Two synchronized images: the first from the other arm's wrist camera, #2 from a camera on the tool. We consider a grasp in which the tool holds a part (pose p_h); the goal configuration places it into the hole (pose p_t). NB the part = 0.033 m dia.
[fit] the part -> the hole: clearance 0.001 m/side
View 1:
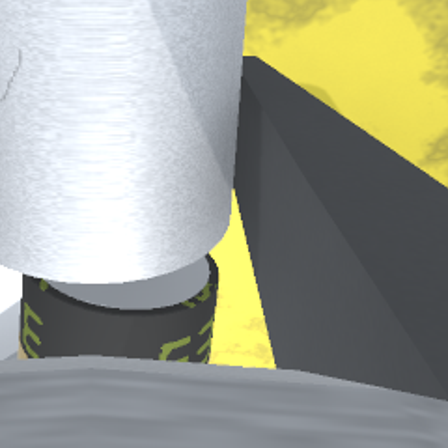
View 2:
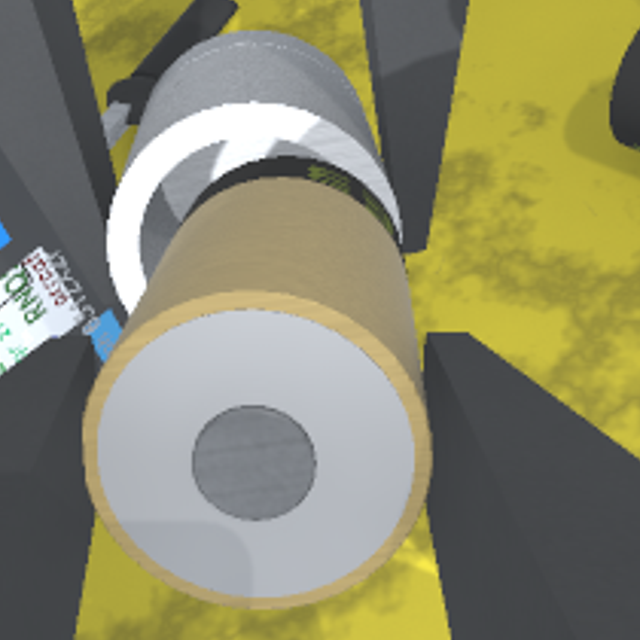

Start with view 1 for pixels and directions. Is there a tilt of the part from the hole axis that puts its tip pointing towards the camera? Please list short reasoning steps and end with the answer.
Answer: Tip at (121, 259)
10 mm back along its center line: (116, 312)
If it were straight, that would be at (120, 309)
The difference has a component of 3.7 px towards the camera
At about 3.73 px/mm, that's 3.7 / 3.73 = 1.0 mm
Its rear end leans asin(1.0 / 10) = 6° that way, so its tip points away from the camera
Final answer: No
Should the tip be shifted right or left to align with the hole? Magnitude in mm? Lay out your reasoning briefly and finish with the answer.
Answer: Tip at (121, 259), hole at (92, 201)
Gap along the axis ≈ 10.8 mm
Pushed straight in, it lands at (122, 201)
Its miss has a component of 29.6 px right
Scale that way ≈ 6.09 px/mm
Offset = 29.6 / 6.09 = 4.9 mm
Final answer: Left, 4.9 mm
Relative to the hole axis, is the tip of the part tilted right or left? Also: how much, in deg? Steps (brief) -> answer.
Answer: Tip at (121, 259)
10 mm back along its center line: (116, 312)
If it were straight, that would be at (120, 309)
The difference has a component of 3.5 px left
At about 5.8 px/mm, that's 3.5 / 5.8 = 0.6 mm
Its rear end leans asin(0.6 / 10) = 3° that way, so its tip points right
Final answer: Right, 3 degrees
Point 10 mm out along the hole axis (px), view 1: (92, 254)
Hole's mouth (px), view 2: (254, 248)
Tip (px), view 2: (288, 269)
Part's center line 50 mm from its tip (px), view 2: (263, 412)
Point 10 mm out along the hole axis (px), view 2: (254, 273)
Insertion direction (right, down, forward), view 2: [-0.02, -0.42, 0.91]
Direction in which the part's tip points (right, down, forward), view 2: [0.06, -0.34, 0.94]
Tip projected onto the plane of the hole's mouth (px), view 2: (286, 243)
